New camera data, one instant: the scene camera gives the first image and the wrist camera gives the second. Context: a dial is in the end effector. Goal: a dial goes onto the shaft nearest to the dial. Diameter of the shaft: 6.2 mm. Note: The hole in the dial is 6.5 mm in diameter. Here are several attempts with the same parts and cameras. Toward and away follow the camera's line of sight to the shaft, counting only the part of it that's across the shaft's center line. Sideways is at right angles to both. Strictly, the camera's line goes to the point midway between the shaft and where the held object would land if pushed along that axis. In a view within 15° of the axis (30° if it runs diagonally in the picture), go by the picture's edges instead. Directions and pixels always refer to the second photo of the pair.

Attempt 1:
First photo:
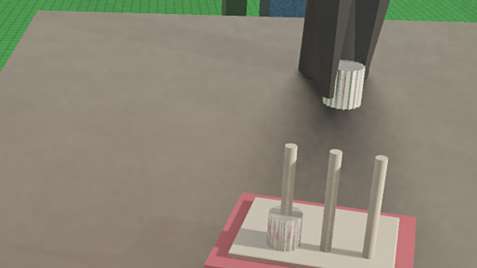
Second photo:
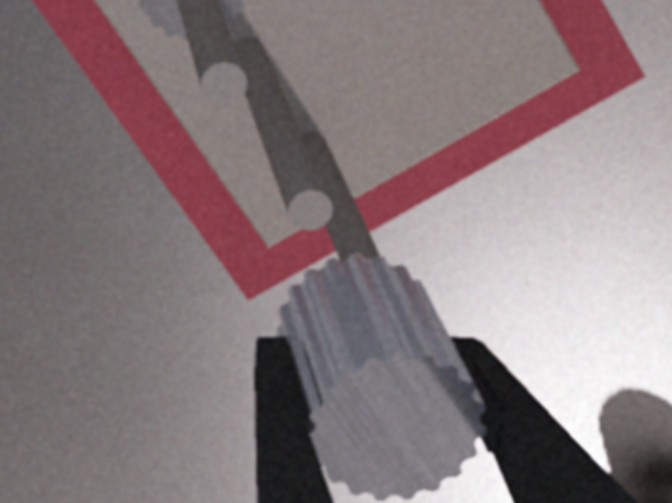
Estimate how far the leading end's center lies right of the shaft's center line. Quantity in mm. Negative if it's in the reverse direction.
0
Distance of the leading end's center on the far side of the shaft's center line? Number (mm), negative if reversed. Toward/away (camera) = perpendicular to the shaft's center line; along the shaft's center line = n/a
0

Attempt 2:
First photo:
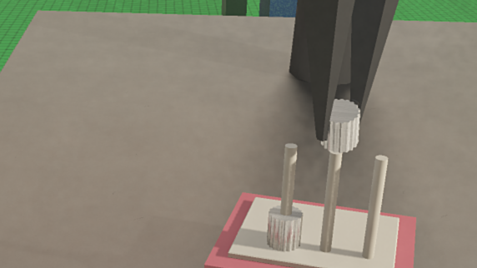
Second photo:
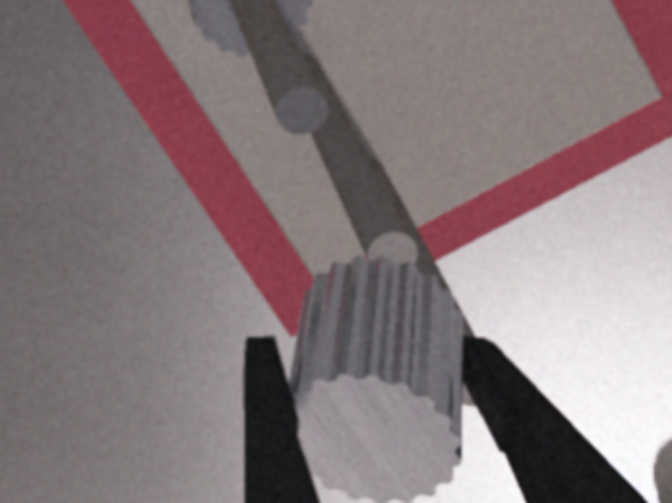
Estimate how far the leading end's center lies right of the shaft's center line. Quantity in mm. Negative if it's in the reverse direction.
-4
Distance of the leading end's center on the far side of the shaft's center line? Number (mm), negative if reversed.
2
